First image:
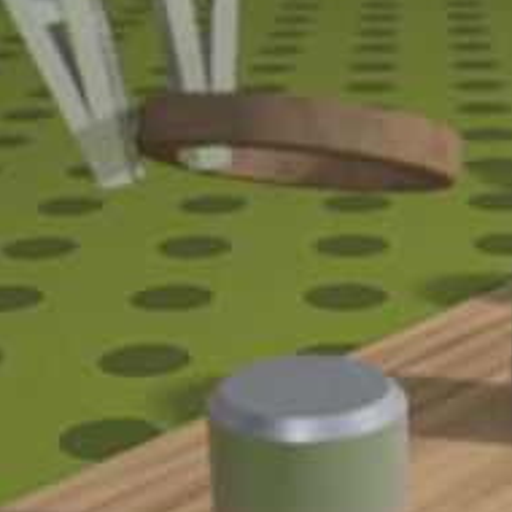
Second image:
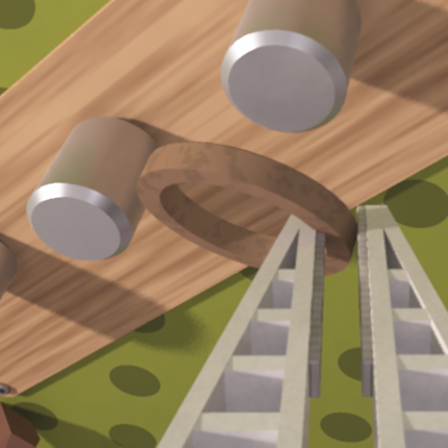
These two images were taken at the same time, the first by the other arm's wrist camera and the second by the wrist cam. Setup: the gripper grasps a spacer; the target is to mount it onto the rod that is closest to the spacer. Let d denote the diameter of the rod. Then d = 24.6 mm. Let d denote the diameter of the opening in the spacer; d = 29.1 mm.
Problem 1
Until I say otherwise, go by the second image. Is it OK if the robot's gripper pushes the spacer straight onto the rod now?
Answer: No. Tilt the spacer's tail end 4° to the right and 22° nearer to the camera, pivoting on its leading end. Move the spacer 4 mm nearer to the camera. Then guide it straight on.
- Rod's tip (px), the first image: (305, 385)
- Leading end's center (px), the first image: (296, 169)
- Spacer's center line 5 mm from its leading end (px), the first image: (300, 124)
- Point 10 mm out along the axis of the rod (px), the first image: (303, 305)
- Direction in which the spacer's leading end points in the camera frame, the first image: [-0.10, 0.98, 0.16]
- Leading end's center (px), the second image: (253, 200)
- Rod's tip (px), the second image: (281, 89)
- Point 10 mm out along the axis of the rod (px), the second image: (270, 123)
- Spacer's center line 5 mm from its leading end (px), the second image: (242, 226)
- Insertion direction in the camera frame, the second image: [0.12, -0.56, 0.82]
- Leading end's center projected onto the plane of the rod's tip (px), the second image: (282, 107)
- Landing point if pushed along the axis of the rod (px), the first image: (302, 372)

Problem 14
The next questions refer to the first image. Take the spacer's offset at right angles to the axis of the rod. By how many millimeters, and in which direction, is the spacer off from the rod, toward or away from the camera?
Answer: 4 mm away from the camera
